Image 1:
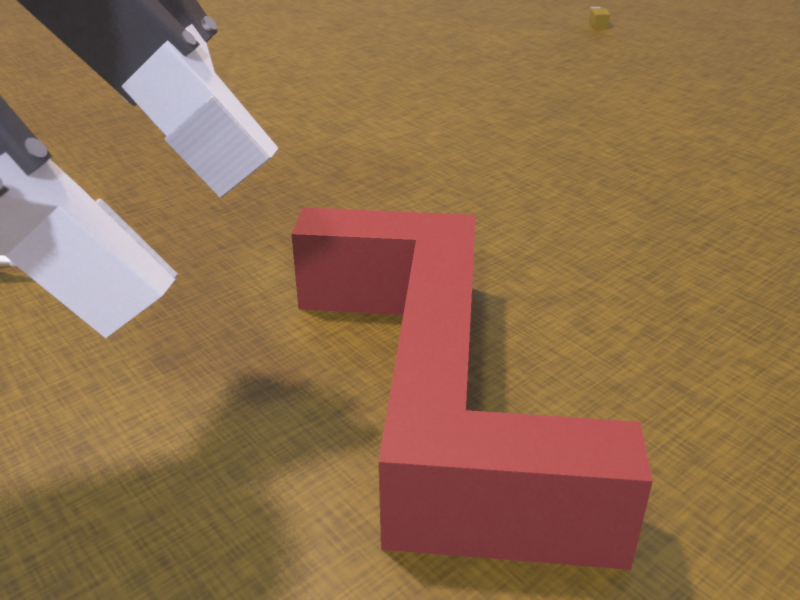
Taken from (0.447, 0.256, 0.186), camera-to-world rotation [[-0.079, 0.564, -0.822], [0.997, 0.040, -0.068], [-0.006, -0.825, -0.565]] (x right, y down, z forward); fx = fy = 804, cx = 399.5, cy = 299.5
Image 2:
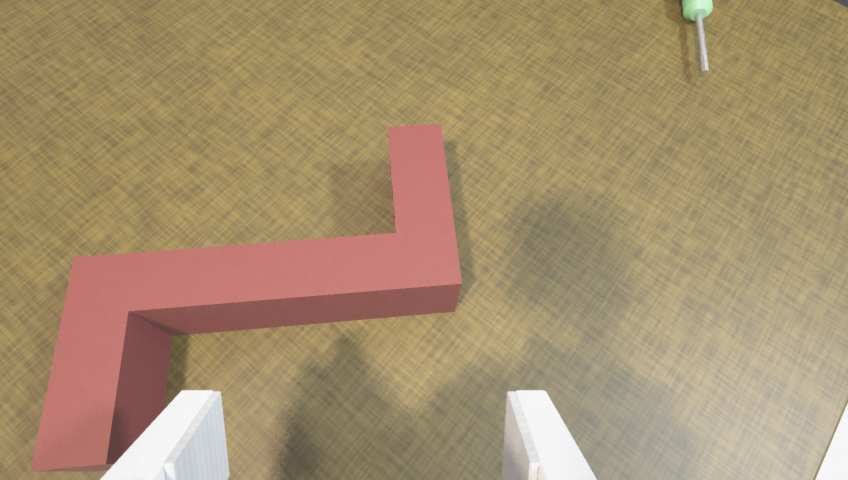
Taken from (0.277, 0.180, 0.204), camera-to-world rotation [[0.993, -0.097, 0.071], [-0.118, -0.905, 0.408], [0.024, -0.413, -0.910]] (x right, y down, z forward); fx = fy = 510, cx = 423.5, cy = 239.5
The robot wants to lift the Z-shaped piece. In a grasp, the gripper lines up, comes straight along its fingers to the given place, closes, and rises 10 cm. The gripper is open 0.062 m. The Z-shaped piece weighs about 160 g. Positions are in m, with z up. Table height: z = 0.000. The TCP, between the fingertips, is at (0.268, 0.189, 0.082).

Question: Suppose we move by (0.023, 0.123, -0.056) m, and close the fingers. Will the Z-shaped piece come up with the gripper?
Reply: Yes

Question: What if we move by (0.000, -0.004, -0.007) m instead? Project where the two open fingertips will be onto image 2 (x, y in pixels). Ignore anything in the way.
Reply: (235, 456) and (502, 455)

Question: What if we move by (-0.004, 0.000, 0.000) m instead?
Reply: (205, 436) and (484, 436)

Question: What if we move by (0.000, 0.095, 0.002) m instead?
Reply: (236, 91) and (446, 94)

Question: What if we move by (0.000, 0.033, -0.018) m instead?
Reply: (251, 313) and (472, 314)

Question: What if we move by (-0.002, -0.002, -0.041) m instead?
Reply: (264, 451) and (474, 451)

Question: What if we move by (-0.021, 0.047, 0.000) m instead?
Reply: (148, 248) and (390, 249)
